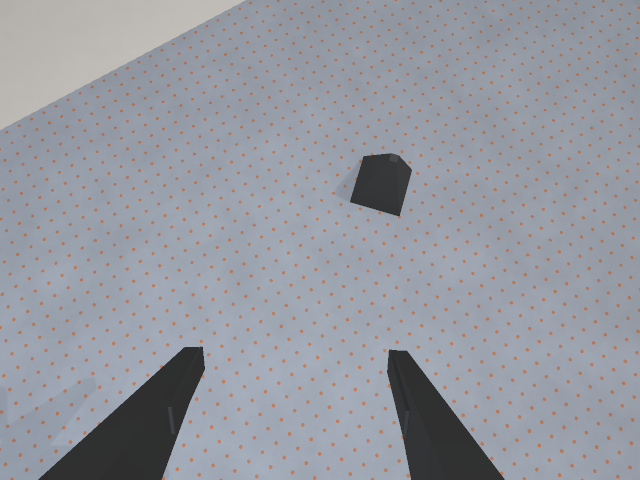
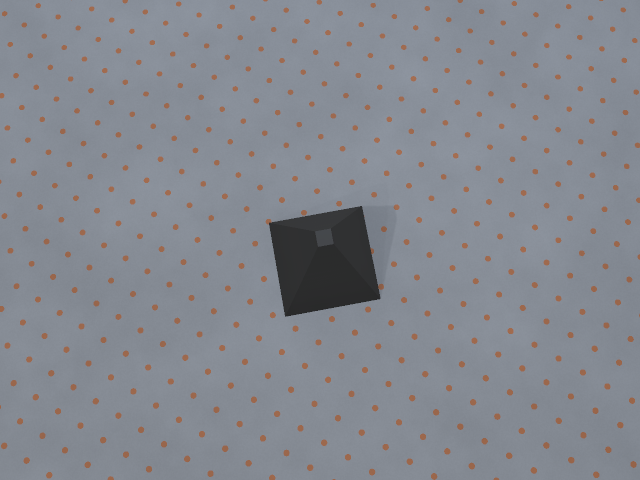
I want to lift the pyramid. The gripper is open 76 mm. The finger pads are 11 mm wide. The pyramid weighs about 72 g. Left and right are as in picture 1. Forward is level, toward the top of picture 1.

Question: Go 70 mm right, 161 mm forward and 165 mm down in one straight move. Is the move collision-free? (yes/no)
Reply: yes
